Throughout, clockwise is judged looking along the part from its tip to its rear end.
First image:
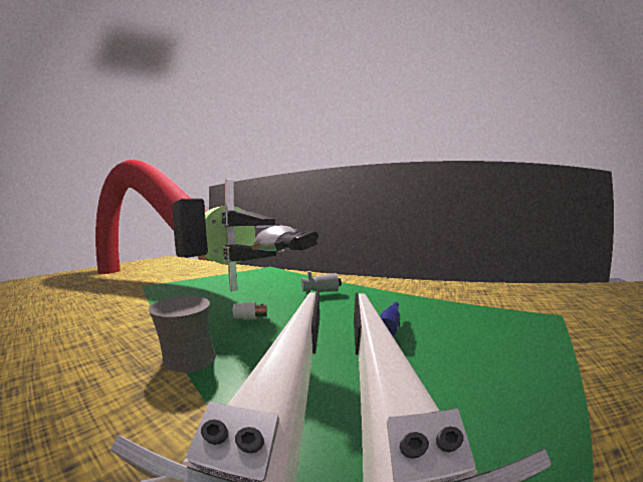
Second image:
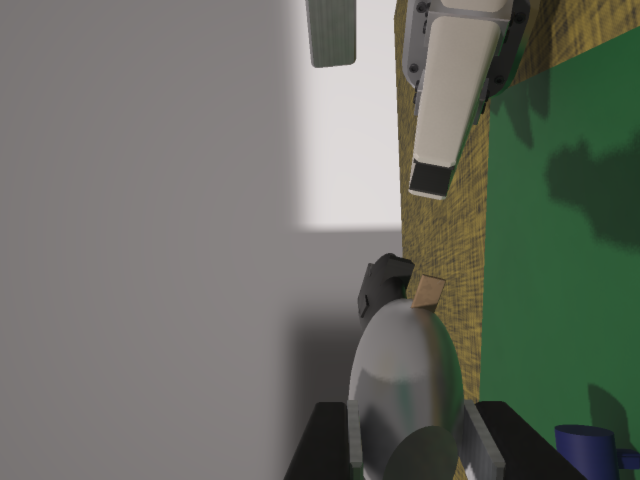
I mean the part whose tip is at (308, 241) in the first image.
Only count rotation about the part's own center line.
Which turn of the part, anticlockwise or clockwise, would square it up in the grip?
Clockwise
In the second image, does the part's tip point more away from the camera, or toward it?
Away
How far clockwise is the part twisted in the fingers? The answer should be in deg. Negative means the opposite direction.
-16
